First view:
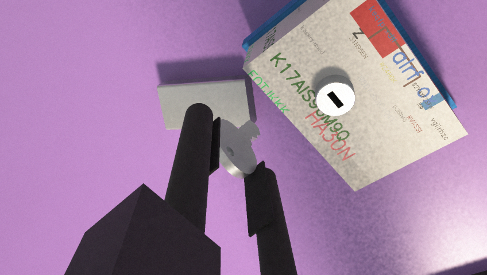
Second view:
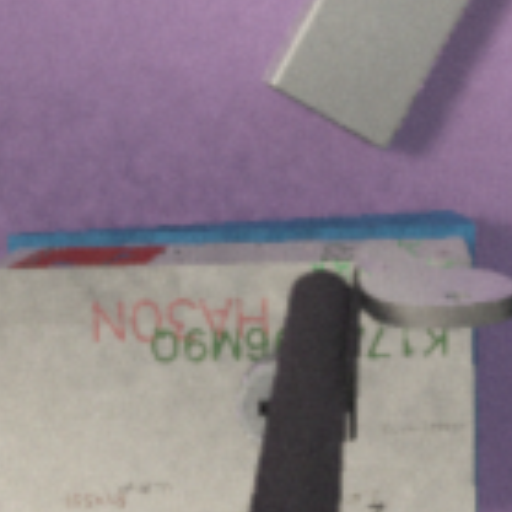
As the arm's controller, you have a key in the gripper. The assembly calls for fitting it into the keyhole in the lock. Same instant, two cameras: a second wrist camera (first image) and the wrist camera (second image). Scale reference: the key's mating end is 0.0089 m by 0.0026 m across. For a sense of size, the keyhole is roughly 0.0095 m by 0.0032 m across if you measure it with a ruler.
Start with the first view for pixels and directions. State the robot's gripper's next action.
Swing the key's tail end 9 deg right and 18 deg farther from the camera, pivoting on its leading end. Shift the key 36.2 mm right and 5.5 mm closer to the camera. Then guide it straight in.
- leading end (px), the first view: (254,127)
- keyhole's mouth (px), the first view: (335,99)
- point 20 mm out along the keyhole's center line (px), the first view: (339,122)
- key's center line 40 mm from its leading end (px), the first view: (225,154)
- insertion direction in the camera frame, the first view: [0.12, -0.55, 0.83]
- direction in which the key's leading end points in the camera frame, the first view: [0.29, -0.26, 0.92]
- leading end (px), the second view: (370,253)
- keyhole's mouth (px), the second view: (282,407)
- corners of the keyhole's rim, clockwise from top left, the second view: (257,399), (306,398), (307,414), (257,416)
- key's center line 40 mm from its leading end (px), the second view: (460,309)
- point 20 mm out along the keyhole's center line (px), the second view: (272,439)
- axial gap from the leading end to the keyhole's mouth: 16.5 mm
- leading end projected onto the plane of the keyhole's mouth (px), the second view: (372,240)
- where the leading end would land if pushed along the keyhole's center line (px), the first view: (258,109)

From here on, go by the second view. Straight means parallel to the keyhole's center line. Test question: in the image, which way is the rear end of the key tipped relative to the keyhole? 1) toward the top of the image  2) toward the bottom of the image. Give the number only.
2

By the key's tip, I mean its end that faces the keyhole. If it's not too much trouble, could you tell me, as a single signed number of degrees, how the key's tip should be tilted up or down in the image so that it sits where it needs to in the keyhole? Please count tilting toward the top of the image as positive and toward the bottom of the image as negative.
-3°

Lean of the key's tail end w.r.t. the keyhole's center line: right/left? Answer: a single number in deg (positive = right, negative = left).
20

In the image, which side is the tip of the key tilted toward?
Left

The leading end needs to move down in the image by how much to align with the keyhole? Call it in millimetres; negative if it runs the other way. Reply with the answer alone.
32.3

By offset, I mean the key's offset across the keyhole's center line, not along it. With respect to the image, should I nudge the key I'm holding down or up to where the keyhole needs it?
down
